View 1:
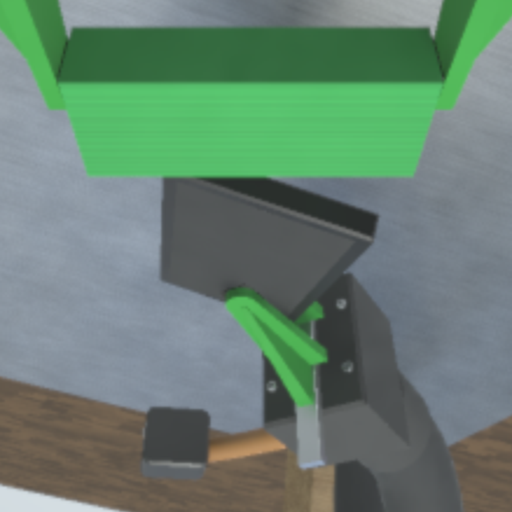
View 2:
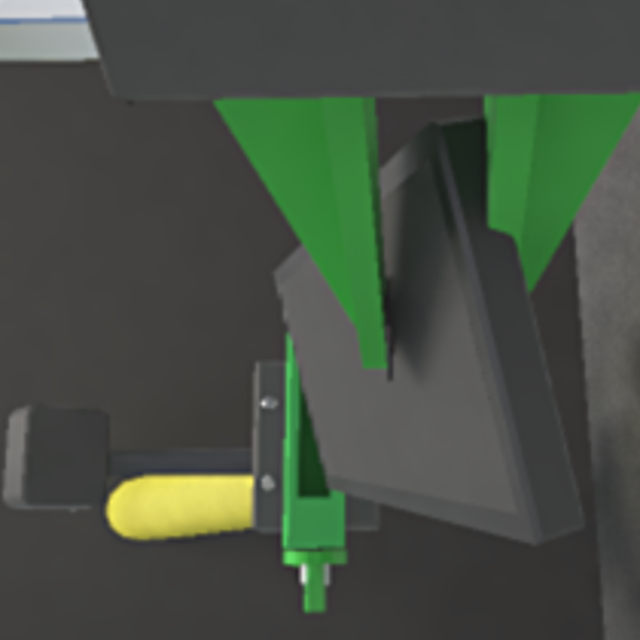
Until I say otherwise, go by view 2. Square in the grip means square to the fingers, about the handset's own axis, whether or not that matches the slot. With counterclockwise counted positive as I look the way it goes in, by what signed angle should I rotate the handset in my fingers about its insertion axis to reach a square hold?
-14°
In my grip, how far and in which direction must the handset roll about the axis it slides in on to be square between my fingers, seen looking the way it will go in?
14° clockwise
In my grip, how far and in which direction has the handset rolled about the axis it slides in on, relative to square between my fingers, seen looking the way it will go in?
14° counterclockwise
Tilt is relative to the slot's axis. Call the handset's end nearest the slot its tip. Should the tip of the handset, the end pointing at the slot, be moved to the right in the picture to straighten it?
Yes
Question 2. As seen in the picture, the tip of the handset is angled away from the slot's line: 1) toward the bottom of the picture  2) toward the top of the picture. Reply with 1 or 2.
2
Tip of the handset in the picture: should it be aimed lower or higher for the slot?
lower
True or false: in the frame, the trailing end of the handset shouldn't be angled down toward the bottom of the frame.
True
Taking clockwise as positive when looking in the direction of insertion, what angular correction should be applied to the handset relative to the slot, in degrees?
16°
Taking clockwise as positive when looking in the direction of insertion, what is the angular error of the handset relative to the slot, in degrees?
-16°
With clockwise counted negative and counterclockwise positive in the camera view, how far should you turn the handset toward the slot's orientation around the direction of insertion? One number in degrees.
-16°
